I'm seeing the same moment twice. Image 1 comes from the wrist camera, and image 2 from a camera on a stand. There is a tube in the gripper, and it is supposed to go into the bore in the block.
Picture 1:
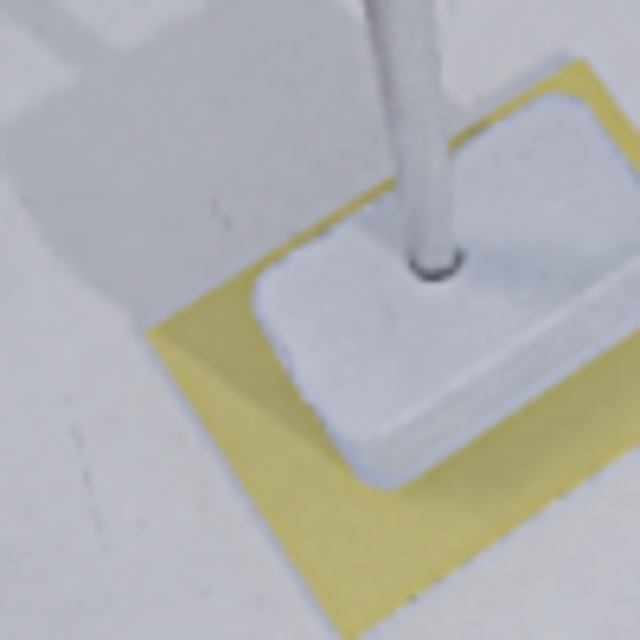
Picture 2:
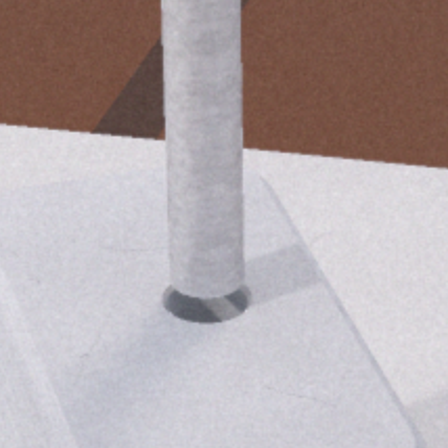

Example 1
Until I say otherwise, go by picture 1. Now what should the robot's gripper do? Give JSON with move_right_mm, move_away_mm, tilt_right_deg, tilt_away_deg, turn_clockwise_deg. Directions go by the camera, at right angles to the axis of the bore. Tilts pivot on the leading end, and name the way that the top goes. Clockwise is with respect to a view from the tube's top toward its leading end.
{"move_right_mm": 0.0, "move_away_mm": 0.0, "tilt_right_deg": 0, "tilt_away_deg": 1, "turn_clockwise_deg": 0}
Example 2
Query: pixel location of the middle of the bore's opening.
(434, 255)
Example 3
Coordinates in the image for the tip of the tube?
(433, 250)
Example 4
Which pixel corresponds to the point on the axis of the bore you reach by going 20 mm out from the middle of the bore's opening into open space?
(426, 210)
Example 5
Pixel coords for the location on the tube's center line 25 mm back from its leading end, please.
(425, 193)
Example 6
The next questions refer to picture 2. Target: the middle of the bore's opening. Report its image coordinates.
(207, 298)
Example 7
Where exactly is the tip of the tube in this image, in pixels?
(207, 277)
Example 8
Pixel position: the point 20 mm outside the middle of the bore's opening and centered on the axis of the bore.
(205, 104)
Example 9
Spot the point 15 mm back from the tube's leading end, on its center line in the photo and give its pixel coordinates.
(203, 132)
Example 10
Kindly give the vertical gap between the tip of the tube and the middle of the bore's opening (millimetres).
2.2 mm
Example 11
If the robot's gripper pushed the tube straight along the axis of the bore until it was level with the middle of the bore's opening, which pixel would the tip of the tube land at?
(207, 298)
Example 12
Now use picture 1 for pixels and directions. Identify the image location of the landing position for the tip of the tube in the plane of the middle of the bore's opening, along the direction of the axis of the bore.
(434, 255)
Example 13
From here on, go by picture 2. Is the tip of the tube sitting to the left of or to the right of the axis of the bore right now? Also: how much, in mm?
0.0 mm
